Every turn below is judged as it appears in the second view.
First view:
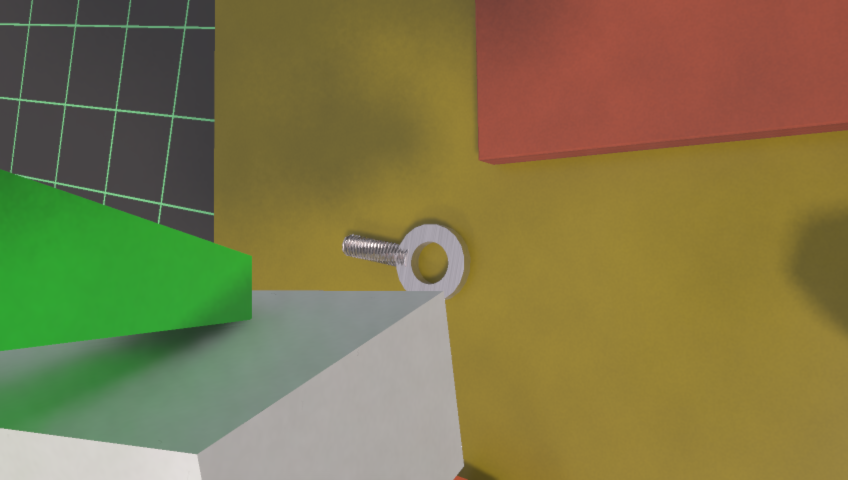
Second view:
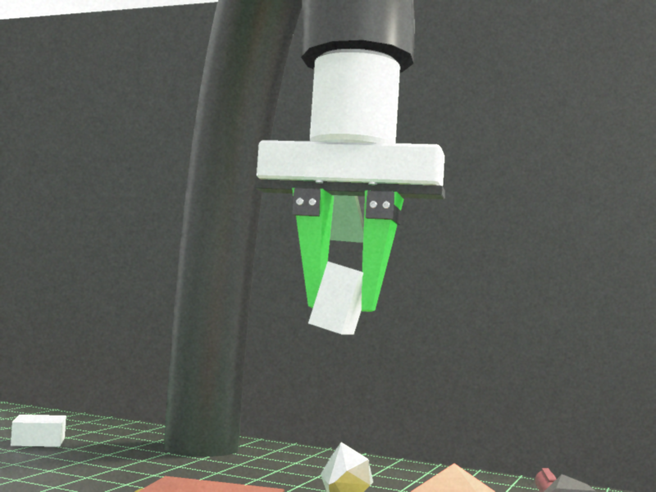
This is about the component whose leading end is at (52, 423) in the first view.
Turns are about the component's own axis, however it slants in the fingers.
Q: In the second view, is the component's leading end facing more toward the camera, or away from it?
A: Toward
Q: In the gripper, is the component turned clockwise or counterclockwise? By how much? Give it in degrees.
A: Clockwise, 14 deg
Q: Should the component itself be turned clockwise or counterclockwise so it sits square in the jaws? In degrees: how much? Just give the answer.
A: Counterclockwise, 14 deg
